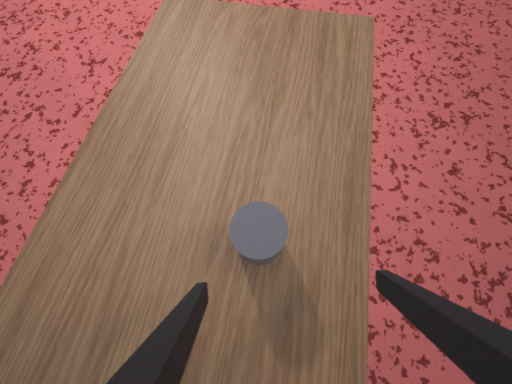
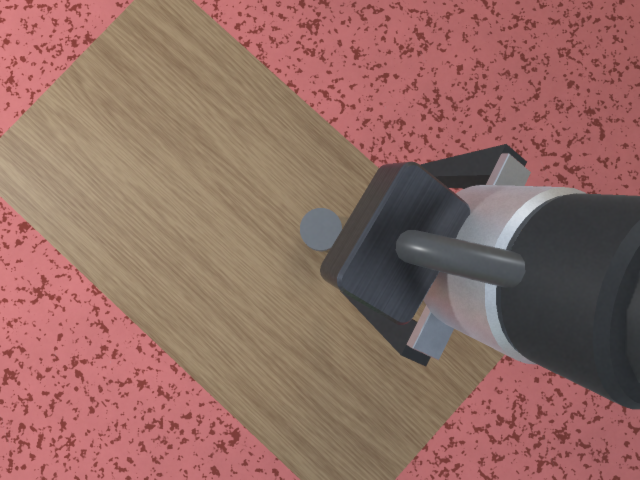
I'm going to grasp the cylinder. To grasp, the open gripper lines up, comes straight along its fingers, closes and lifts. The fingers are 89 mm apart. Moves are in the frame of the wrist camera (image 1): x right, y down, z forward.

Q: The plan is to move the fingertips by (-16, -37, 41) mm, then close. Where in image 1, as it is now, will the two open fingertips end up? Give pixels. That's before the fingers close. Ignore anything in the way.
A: (196, 213) and (323, 204)

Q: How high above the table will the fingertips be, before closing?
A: 18 mm

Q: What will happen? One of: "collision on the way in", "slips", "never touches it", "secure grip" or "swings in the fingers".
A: secure grip
